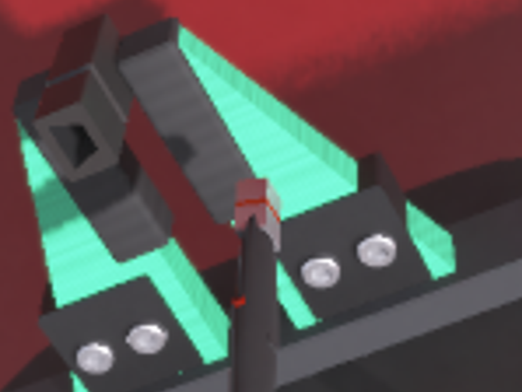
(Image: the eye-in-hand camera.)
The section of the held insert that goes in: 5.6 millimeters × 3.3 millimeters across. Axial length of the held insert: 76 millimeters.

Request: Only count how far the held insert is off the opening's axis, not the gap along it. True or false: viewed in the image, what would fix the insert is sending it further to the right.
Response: False

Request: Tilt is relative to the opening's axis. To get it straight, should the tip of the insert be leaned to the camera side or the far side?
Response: Lean it 2° to the far side.

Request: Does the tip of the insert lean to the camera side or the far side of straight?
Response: It leans to the camera side, by 2°.

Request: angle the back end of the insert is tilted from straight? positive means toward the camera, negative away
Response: -2°

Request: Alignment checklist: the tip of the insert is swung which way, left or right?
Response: left

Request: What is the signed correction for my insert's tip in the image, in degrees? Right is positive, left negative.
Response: 2°
